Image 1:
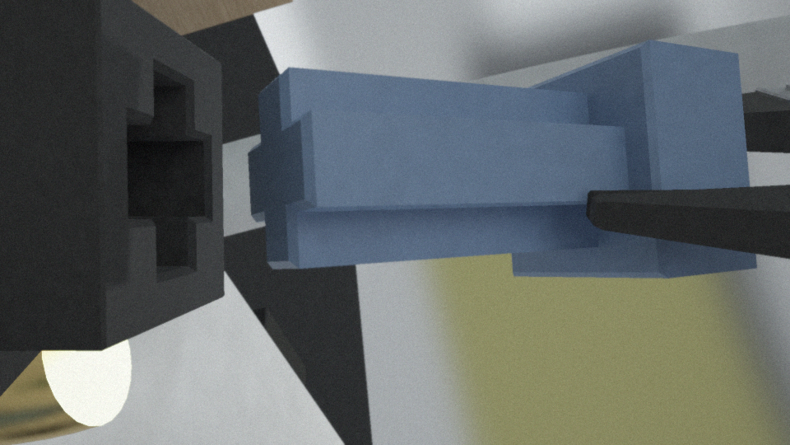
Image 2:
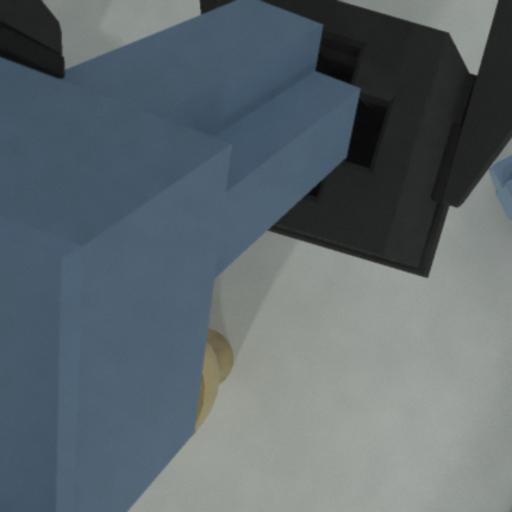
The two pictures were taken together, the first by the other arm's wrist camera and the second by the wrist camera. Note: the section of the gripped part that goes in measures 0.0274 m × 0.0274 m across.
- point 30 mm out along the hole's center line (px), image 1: [385, 172]
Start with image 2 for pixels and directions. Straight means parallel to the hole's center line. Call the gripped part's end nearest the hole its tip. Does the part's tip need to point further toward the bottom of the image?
Yes
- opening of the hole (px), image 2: [304, 111]
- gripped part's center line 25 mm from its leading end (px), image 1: [423, 173]
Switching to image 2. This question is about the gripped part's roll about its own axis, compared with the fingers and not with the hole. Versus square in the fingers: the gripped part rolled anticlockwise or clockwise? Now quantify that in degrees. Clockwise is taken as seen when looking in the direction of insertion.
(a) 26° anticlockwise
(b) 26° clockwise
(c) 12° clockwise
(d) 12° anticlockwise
b
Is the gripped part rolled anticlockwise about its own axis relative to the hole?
no
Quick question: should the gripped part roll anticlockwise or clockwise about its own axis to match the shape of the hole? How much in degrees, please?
5° anticlockwise
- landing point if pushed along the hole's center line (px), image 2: [304, 111]
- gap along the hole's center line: 13.9 mm
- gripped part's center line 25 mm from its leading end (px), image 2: [196, 141]
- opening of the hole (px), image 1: [176, 174]
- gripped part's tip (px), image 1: [272, 173]
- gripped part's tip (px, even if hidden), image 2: [275, 91]
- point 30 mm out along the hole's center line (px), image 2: [235, 62]
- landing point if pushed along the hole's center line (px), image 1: [176, 174]
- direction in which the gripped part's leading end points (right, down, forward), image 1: [-0.88, 0.03, -0.47]
